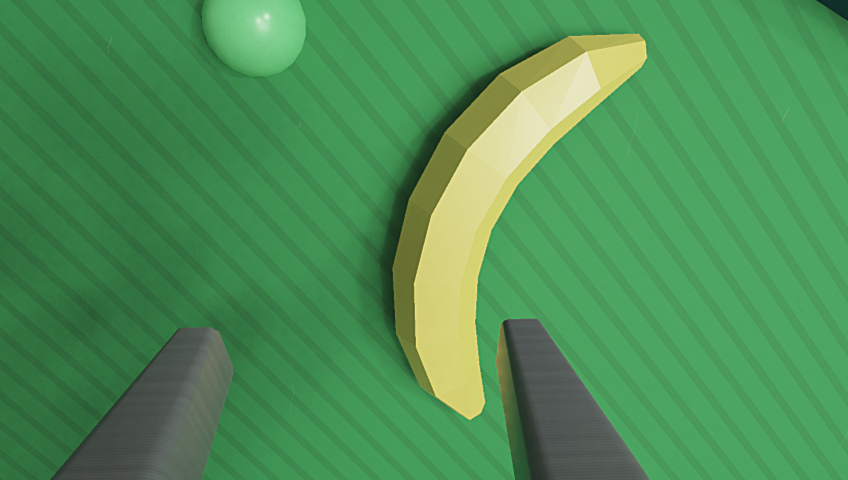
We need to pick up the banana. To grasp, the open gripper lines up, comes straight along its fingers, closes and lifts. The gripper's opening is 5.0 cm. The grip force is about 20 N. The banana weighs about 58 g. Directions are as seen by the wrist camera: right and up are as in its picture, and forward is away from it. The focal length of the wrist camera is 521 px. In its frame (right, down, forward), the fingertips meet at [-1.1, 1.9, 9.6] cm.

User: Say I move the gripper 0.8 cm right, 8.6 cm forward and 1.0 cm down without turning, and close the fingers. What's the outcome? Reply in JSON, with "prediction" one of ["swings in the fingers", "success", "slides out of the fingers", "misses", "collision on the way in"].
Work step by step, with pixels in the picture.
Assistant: Open fingertips: [341, 326] and [484, 322]
Their height above the table: 0.8 cm
Way in: clear.
The fingers overlap it by 1.7 cm from their tips.
Width at the pads: 2.7 cm
Once gripped, the pads press on it about 5° from head-on.
Weight: about 58 g
Center of mass: [475, 223]
The pads can hold that.
Answer: {"prediction": "success"}

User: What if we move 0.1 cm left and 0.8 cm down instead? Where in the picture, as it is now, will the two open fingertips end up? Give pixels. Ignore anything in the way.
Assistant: [221, 392] and [493, 384]
